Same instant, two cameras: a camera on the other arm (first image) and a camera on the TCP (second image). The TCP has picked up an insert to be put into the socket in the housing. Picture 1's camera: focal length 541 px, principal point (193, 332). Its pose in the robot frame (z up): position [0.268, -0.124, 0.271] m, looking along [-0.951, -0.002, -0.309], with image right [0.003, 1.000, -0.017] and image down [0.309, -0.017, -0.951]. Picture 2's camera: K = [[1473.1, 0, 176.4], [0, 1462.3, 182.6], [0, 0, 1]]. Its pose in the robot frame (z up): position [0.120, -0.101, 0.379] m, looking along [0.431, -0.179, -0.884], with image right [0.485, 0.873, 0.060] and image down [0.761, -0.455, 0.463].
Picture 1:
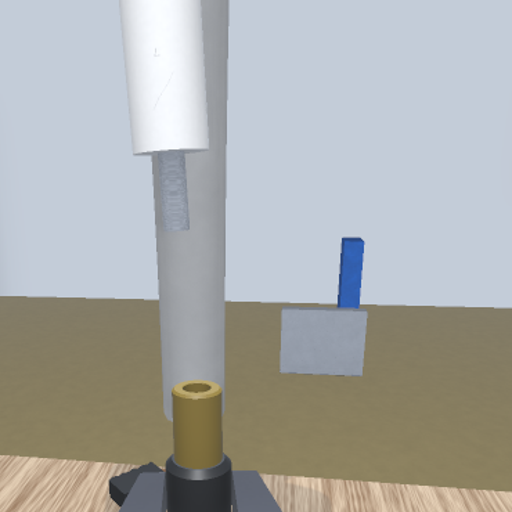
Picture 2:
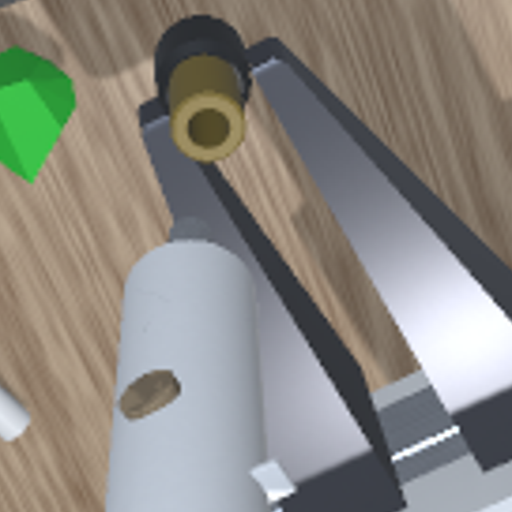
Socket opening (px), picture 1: (196, 387)
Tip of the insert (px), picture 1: (176, 230)
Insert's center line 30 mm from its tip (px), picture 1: (160, 14)
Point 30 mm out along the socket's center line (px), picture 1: (192, 199)
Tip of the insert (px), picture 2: (190, 235)
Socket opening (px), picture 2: (208, 128)
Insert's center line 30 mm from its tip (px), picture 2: (189, 423)
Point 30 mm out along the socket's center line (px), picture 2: (222, 253)
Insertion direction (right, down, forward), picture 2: [-0.02, -0.41, 0.91]
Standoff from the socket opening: 25 mm
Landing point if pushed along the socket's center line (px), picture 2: (183, 131)
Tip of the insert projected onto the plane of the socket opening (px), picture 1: (181, 385)
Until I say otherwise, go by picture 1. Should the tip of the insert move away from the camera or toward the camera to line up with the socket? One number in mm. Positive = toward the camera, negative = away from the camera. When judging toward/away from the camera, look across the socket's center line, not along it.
1
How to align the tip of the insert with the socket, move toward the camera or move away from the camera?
Toward
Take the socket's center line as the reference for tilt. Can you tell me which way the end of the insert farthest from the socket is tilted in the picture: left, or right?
Left
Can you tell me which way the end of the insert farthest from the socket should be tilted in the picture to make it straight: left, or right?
Right
